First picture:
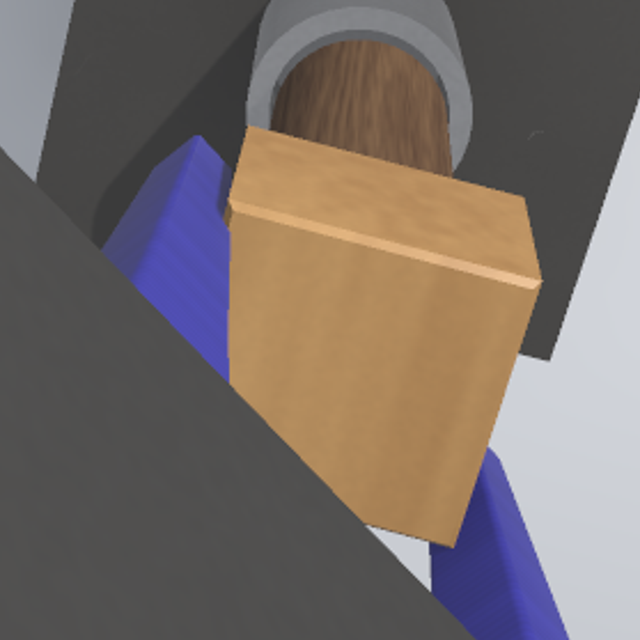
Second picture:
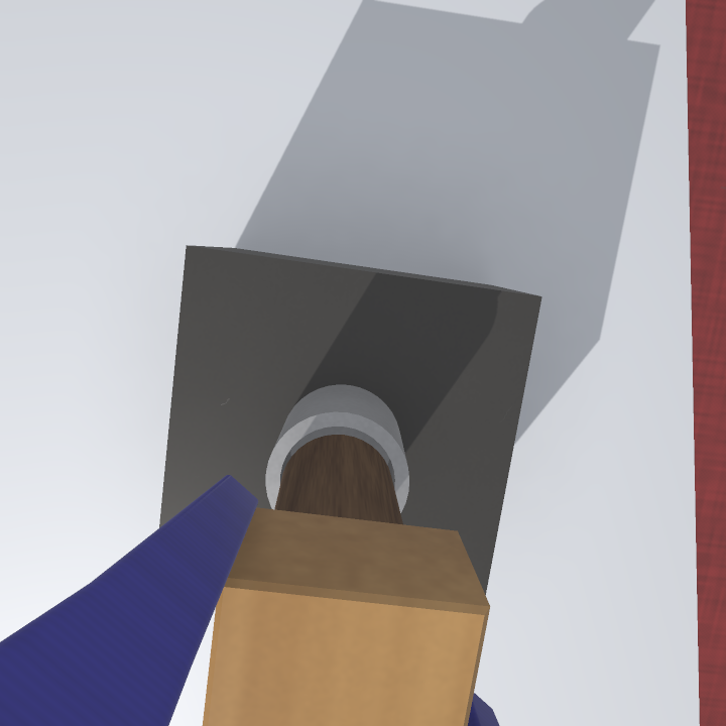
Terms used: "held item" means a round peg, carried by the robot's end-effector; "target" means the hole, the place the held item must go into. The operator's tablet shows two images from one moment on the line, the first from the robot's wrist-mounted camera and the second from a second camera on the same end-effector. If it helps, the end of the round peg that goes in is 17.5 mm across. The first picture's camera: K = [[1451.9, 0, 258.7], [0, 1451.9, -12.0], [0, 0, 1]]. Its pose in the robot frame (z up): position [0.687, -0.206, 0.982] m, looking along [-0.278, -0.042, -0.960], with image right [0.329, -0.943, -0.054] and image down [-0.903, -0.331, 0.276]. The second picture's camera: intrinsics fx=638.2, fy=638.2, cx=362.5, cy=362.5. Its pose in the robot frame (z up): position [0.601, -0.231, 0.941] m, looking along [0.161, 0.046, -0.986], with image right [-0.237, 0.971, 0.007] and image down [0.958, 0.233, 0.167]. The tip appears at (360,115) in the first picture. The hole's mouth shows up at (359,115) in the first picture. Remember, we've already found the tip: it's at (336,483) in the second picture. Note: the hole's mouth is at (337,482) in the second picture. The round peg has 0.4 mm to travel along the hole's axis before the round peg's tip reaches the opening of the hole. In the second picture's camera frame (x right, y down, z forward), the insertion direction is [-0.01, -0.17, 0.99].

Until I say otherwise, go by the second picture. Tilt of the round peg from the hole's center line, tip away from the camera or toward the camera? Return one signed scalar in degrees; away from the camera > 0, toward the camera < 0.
0
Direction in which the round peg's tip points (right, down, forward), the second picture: [-0.04, -0.17, 0.98]
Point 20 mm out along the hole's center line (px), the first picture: (361,195)
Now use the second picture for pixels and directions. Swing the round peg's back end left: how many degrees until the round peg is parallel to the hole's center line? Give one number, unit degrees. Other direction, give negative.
2
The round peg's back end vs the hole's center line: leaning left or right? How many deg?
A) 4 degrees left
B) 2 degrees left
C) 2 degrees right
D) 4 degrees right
C
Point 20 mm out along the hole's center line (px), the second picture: (332,536)
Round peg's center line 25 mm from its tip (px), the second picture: (337,557)
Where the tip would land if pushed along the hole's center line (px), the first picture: (360,114)
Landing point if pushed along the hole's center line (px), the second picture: (336,482)
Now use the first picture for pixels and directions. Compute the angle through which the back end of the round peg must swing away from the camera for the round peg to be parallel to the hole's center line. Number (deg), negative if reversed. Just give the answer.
1
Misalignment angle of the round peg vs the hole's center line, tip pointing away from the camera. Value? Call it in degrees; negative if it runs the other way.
1
